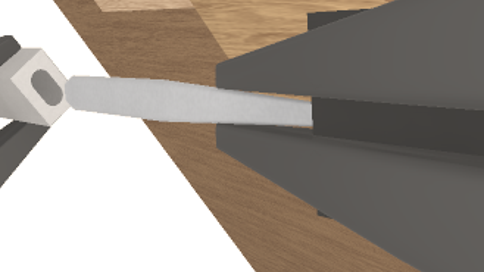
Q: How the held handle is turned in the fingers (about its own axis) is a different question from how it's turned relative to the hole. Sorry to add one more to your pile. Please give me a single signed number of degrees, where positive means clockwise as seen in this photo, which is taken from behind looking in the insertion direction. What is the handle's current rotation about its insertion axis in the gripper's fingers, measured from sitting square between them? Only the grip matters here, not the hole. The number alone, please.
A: -4.4
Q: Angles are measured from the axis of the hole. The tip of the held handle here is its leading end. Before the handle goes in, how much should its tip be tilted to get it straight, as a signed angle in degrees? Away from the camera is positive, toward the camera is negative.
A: -2.7°
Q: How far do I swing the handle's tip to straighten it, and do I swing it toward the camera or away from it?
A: 2.7°, toward the camera
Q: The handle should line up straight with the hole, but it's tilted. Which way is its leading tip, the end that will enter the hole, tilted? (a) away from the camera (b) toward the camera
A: a
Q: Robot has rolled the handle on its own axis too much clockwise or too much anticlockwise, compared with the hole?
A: clockwise
